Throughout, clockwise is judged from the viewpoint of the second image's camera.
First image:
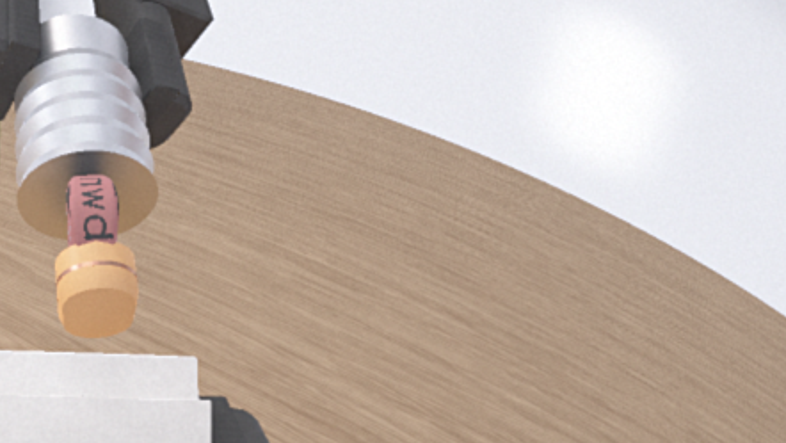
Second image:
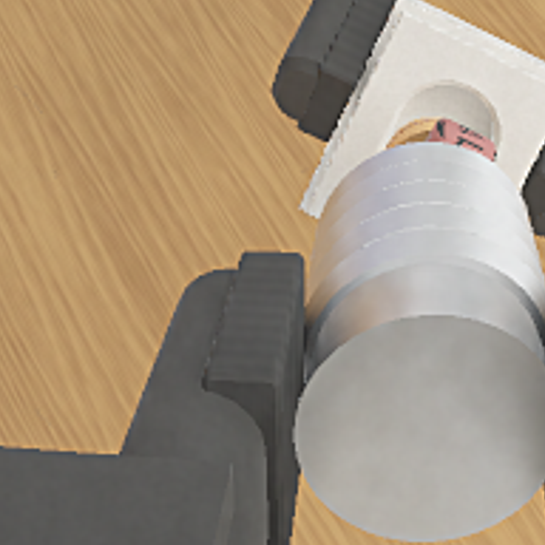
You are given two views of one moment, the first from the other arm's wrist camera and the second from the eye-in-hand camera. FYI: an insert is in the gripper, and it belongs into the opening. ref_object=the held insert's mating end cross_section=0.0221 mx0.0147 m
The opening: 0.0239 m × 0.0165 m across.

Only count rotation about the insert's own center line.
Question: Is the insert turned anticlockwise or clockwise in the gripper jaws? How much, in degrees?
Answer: clockwise, 25°

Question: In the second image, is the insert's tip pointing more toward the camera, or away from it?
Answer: away
